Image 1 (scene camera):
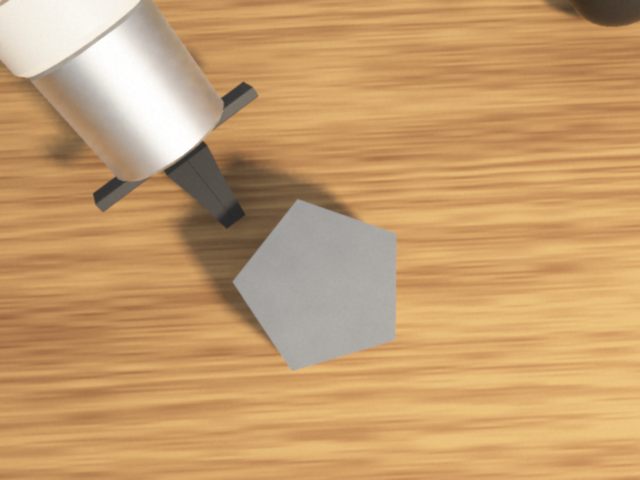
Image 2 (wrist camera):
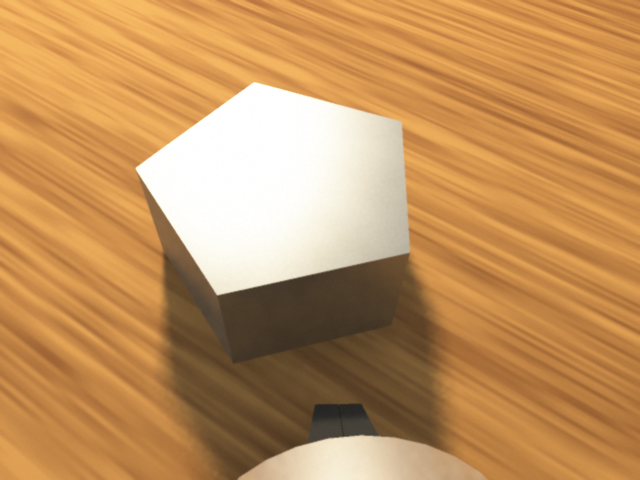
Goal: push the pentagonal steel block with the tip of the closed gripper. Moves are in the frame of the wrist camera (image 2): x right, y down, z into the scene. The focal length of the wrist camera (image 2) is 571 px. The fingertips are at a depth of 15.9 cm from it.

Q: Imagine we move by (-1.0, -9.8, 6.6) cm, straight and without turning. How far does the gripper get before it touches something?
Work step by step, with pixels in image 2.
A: Path of the gripper's tip: (337, 422) to (306, 120)
Height above the table: 0.4 cm to 1.0 cm
After 2.4 cm, a finger hits the pentagonal steel block at (309, 326).
Answer: About 2.4 cm
